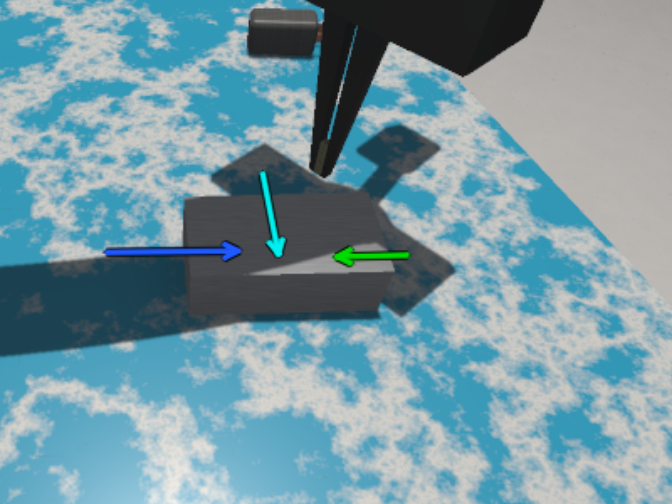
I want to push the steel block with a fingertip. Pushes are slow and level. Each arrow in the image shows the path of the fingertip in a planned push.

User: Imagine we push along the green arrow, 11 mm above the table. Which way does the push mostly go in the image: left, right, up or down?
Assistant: left

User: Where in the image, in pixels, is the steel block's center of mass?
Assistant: [279, 252]

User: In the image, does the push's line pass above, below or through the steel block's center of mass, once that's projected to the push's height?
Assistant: Through it

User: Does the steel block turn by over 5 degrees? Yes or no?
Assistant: No
